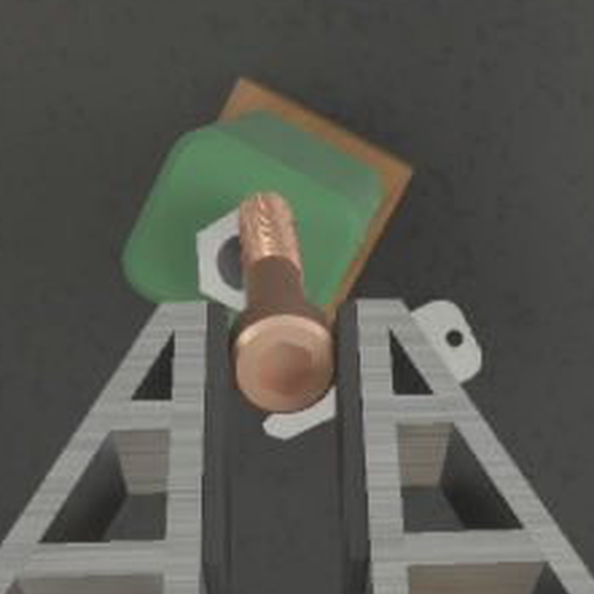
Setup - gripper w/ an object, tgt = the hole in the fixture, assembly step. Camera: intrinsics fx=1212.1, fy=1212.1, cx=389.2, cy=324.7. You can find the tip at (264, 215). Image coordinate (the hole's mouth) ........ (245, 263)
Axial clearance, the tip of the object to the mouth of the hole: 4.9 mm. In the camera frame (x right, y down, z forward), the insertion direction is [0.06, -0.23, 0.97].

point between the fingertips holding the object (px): (282, 336)
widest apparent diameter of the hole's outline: 60 px
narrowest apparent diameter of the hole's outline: 58 px
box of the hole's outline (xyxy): [216, 233, 275, 292]
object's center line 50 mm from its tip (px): (284, 361)
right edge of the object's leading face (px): (289, 213)
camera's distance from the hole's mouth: 19.0 cm
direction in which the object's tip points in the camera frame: [-0.14, -0.41, 0.90]
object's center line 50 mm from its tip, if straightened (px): (193, 278)
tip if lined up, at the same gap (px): (240, 268)
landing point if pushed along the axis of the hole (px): (269, 210)
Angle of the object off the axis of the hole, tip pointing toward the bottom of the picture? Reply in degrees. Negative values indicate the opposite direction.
-11
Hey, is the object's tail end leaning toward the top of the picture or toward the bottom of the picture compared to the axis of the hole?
down
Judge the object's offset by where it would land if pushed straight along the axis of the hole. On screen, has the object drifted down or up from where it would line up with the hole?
Up
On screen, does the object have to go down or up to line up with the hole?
Down
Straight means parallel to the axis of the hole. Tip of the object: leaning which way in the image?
Left
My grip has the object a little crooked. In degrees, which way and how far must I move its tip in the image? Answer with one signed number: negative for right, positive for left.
-11°
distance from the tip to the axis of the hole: 9.1 mm
